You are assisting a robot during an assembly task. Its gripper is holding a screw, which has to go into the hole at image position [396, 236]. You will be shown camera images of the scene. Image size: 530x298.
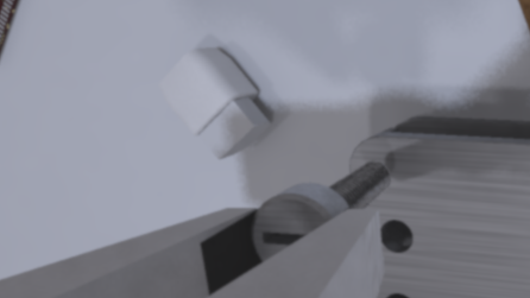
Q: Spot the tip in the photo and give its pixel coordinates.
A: (375, 176)
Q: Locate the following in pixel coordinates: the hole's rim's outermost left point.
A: (379, 235)
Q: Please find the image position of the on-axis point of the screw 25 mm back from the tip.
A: (343, 201)
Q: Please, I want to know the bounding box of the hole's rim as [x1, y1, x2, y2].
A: [379, 219, 413, 252]
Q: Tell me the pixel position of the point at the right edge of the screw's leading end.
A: (391, 177)
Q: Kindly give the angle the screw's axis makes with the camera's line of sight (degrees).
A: 24
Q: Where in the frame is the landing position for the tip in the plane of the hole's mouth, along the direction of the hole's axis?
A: (387, 169)
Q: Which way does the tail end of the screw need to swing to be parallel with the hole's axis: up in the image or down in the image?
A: Down
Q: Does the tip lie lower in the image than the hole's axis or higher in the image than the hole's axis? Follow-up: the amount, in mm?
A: 22.0 mm higher
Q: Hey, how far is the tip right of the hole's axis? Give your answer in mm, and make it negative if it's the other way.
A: -1.9
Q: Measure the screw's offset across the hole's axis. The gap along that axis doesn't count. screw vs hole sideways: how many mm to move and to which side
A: 1.9 mm, right
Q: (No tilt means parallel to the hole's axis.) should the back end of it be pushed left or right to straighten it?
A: left
